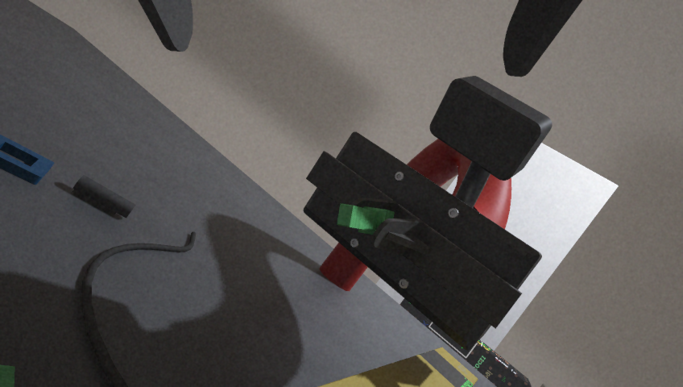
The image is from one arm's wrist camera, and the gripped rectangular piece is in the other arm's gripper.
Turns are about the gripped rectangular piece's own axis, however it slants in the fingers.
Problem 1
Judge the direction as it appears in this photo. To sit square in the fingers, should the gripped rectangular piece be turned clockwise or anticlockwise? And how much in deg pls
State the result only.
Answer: Clockwise, 26 degrees
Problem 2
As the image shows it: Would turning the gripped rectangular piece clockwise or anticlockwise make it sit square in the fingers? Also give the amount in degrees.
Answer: Clockwise, 26 degrees
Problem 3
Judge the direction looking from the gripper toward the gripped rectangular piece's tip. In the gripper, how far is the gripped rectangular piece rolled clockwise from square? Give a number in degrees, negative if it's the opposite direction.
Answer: 26
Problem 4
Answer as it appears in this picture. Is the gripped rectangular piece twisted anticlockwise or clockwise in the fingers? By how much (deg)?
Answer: Anticlockwise, 26 degrees
